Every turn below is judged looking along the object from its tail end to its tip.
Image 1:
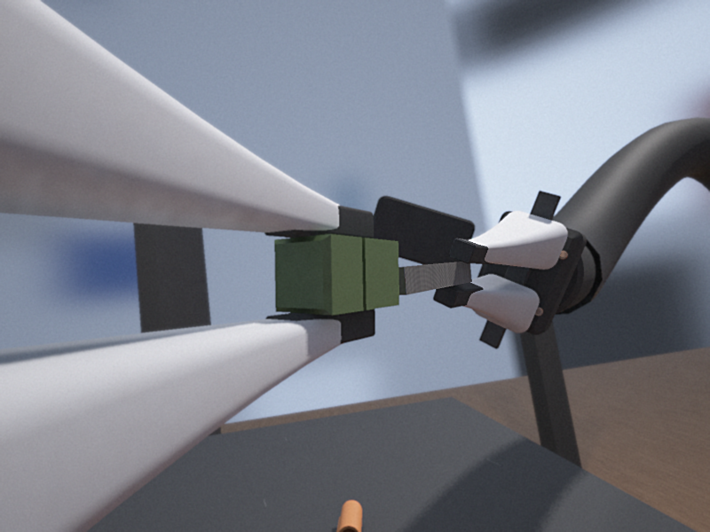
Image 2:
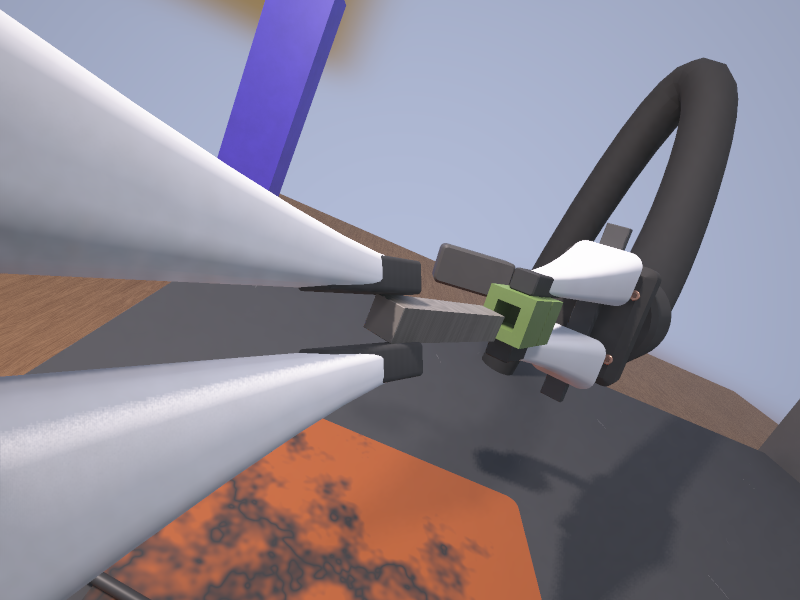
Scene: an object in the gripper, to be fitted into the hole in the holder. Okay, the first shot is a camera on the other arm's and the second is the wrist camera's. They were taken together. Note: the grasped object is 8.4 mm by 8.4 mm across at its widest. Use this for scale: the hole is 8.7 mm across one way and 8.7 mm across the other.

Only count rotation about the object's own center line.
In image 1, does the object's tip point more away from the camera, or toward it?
toward
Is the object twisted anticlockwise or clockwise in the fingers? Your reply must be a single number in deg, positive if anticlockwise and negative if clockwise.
-26
